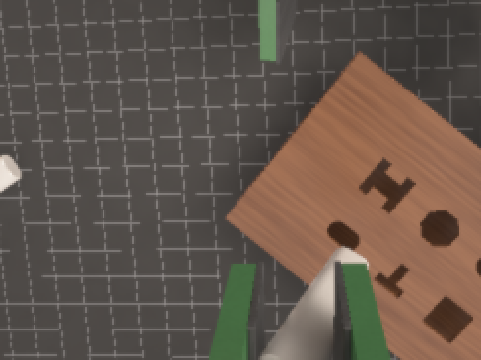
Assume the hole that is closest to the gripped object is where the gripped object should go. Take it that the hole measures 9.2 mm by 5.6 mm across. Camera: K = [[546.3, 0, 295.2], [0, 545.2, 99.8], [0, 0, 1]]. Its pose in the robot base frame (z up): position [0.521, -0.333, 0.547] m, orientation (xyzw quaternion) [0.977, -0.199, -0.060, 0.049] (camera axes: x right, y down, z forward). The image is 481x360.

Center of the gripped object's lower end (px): (350, 261)
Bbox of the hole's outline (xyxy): [327, 221, 359, 250]
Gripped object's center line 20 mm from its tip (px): (334, 291)
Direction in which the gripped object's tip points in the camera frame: [0.25, 0.01, 0.97]
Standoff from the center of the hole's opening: 19.3 mm
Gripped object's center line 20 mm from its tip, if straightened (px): (351, 306)
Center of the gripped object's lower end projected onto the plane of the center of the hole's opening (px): (350, 231)
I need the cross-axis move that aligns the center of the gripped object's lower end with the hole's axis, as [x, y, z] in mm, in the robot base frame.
[-2.3, -0.6, 0.0]
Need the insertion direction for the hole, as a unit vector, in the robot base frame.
[0.00, 0.00, -1.00]
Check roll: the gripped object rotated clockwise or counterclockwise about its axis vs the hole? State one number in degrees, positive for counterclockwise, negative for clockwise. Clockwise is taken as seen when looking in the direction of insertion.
13
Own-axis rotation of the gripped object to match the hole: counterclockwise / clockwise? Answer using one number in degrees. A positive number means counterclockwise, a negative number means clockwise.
-13
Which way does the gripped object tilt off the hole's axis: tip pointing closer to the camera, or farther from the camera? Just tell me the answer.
Farther
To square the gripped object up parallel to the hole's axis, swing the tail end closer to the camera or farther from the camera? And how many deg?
7° farther
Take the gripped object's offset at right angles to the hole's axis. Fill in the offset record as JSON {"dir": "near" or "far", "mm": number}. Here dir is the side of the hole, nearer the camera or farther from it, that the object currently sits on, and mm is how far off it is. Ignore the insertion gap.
{"dir": "near", "mm": 1.4}
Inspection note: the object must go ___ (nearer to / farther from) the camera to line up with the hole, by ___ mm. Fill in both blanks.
Farther from, 1.4 mm
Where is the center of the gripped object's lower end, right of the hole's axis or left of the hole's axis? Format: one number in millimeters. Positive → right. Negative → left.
1.9
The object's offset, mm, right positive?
1.9 mm
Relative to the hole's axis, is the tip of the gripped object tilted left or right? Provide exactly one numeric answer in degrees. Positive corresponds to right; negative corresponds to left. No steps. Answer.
9
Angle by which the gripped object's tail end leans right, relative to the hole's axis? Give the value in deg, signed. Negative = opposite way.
-9
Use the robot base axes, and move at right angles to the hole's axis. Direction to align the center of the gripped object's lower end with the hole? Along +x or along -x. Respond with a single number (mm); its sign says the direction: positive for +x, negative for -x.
-2.3
